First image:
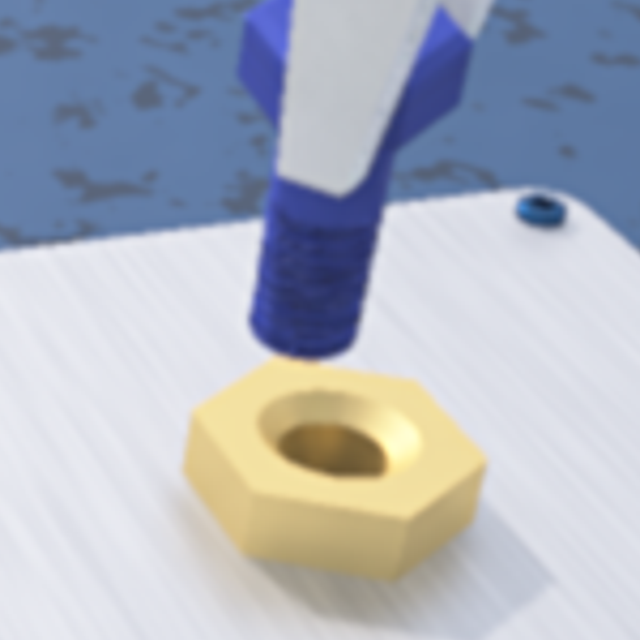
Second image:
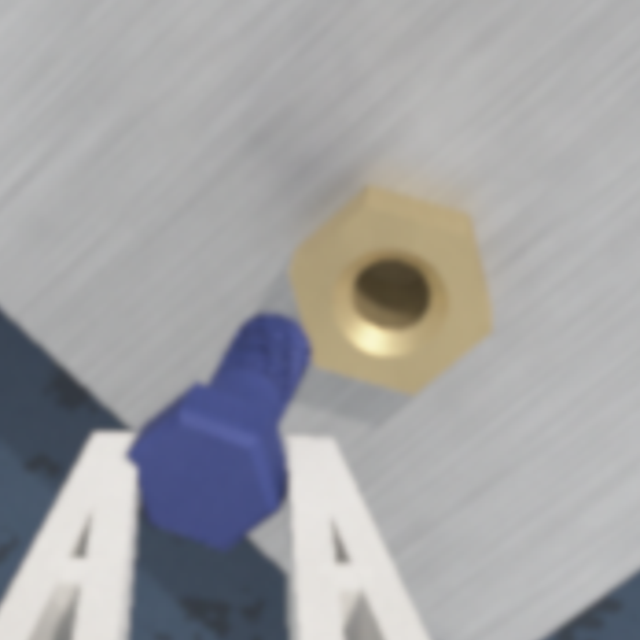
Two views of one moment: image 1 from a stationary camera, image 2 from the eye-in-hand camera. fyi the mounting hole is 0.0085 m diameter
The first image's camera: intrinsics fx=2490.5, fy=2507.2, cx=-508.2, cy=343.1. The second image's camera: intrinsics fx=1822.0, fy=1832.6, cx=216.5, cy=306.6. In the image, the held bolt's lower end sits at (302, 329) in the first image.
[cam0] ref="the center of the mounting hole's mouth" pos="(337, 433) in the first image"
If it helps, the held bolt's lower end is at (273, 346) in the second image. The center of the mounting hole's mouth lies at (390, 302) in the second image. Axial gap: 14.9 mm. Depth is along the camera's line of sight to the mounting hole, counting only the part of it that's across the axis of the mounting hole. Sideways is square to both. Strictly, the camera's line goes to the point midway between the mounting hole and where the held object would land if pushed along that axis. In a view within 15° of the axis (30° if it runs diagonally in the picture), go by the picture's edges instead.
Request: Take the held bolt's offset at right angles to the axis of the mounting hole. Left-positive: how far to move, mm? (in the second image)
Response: -10.9 mm
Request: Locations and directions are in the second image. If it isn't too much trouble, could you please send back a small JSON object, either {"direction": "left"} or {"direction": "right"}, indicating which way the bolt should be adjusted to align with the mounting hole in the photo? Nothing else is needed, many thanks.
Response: {"direction": "right"}
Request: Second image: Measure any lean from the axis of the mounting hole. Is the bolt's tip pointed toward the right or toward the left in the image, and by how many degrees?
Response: Toward the right, 7.4°
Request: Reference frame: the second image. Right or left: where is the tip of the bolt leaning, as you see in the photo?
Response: right
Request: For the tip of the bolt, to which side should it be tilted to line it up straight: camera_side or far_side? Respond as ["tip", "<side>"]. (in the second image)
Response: ["tip", "far_side"]
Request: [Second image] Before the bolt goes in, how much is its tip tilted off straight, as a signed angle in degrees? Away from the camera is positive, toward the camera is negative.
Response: -2.9°
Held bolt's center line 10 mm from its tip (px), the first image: (323, 219)
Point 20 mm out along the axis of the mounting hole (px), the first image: (382, 210)
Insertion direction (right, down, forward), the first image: [0.02, 0.84, 0.54]
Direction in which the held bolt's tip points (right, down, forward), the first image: [0.07, 0.76, 0.65]
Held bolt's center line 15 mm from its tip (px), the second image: (234, 420)
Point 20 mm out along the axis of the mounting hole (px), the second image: (379, 389)
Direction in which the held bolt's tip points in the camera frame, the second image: [0.27, -0.43, 0.86]
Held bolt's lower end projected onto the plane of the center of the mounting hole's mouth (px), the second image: (289, 284)
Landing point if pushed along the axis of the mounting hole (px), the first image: (271, 496)
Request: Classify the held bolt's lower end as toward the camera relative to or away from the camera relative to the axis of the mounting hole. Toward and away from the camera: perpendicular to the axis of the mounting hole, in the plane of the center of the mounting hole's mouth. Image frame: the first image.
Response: Toward
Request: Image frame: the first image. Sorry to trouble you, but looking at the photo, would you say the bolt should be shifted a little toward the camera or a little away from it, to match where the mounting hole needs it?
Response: away
